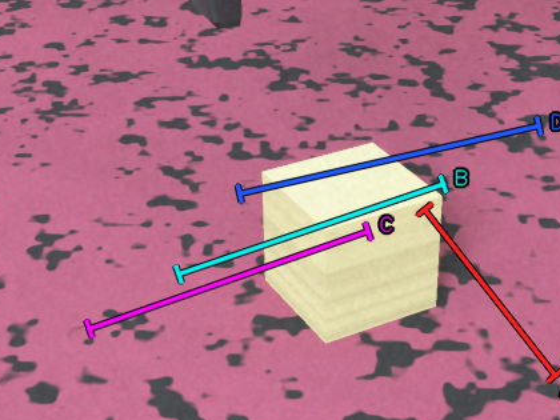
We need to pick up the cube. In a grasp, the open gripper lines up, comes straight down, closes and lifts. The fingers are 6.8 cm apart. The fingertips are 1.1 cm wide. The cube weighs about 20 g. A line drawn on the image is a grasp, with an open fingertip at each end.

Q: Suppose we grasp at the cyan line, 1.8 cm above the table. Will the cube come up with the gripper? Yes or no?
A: Yes
